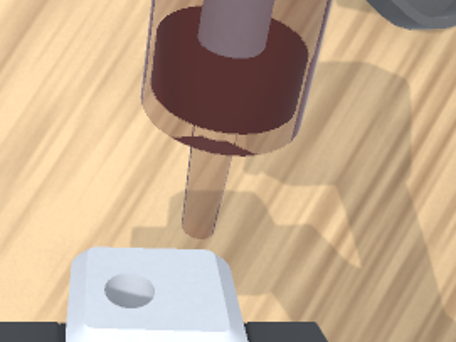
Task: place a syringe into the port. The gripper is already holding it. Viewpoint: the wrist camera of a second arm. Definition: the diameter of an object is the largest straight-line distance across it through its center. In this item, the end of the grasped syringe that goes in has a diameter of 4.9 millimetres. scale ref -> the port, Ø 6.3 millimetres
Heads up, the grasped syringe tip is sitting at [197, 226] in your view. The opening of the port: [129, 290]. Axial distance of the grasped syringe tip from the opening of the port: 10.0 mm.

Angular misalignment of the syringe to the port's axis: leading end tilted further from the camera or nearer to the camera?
further

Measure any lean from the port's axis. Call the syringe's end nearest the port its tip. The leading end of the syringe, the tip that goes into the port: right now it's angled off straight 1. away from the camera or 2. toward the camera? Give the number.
1

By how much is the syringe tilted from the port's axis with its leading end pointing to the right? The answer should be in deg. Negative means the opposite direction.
-5

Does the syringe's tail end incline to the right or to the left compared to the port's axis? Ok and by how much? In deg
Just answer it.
5° right
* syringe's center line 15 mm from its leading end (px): [215, 126]
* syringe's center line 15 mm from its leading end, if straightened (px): [204, 113]
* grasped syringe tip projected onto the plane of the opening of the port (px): [193, 294]
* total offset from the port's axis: 8 mm
